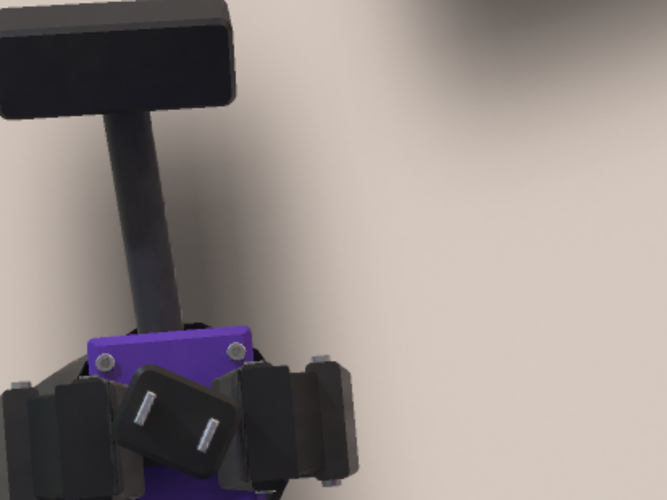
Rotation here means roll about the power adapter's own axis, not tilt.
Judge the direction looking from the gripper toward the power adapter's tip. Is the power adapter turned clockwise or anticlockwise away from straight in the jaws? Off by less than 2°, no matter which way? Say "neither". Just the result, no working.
Anticlockwise
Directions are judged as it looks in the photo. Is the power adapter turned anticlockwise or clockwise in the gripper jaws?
Clockwise
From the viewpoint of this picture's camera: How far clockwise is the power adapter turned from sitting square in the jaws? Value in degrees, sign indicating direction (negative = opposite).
29
